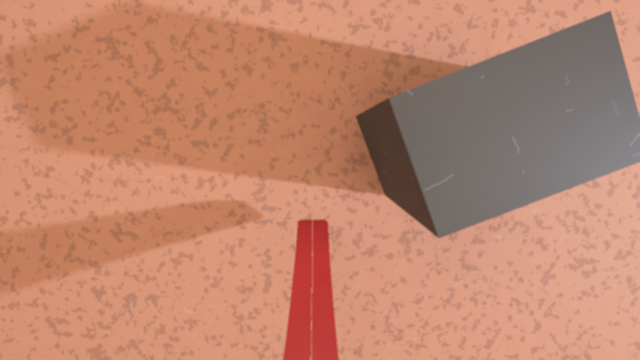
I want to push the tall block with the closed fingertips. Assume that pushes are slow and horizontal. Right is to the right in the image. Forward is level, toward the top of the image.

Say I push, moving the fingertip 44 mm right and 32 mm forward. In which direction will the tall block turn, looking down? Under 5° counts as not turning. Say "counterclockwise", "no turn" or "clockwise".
no turn
